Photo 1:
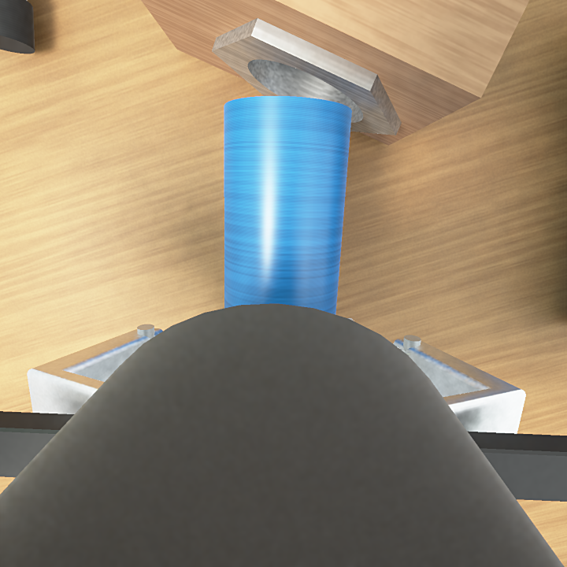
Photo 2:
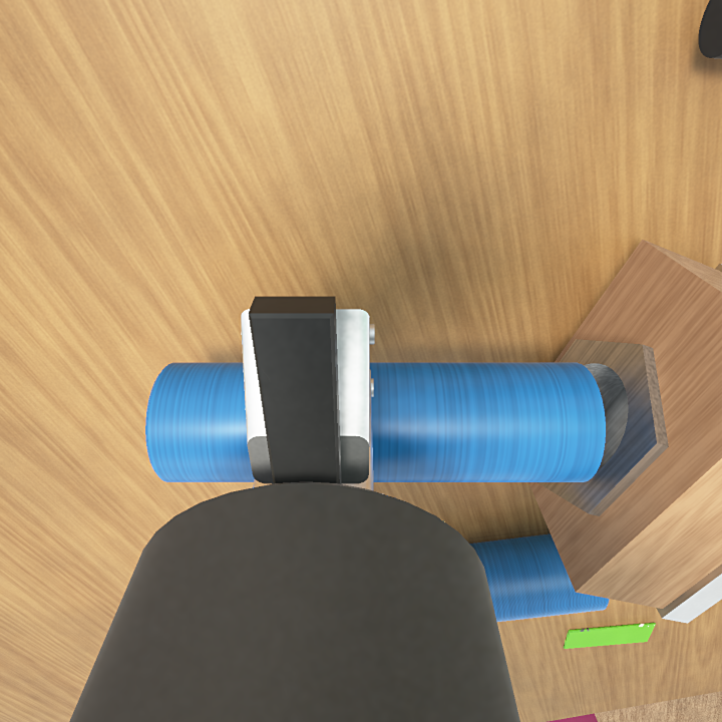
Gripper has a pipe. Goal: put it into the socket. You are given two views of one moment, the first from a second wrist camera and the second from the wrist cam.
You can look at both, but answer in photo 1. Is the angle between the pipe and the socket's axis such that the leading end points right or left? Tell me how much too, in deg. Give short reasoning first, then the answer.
Leading end at (287,110)
50 mm back along its center line: (281,288)
If it were straight, that would be at (222,277)
The difference has a component of 58.6 px right
At about 3.33 px/mm, that's 58.6 / 3.33 = 17.6 mm
Its tail end leans asin(17.6 / 50) = 21° that way, so its leading end points left
Answer: 21 deg left
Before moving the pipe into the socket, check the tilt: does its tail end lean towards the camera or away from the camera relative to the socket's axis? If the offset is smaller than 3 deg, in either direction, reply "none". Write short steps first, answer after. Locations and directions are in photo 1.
If it were straight, the pipe would be seen about 79° from end-on
It's seen about 80° from end-on
Its tail end leans 80 - 79 = 1° away from the camera, so its leading end points towards the camera
Answer: none
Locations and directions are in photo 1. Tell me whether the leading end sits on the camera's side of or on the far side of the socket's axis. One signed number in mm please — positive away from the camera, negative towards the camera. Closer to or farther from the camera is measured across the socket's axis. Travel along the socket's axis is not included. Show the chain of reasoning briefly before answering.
Photo 1: leading end at (287,110), socket at (305,94)
Photo 2: leading end at (575,421), socket at (581,418)
Let g be the gap along the axis, d the offset away from photo 1's camera, and s the offset to the right in photo 1
s ≈ -2.9 mm
In photo 1 it looks 5.4 mm out along the axis: 0.97 g + 0.24 d = 5.4
In photo 2 it looks 1.3 mm across the axis (down is positive): -0.57 d + 0.82 s = 1.3
Solving: g = 7.2 mm, d = -6.5 mm
Answer: -6.5
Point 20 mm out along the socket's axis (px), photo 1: (278,162)
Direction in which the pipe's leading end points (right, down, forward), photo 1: [0.04, -0.97, -0.26]
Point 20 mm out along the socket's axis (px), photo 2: (525,402)
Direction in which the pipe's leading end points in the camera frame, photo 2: [1.00, 0.00, 0.00]
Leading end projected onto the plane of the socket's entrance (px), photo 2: (595,427)
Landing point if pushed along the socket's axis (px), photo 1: (298,83)
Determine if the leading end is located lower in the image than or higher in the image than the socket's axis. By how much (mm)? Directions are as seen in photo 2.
1.3 mm lower
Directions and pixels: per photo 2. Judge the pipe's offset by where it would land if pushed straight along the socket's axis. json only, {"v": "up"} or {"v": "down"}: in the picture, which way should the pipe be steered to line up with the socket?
{"v": "up"}
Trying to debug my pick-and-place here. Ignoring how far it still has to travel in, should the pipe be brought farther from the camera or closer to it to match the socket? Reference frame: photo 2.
Farther
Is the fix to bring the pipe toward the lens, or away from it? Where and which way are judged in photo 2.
Away from the lens, 6.9 mm.
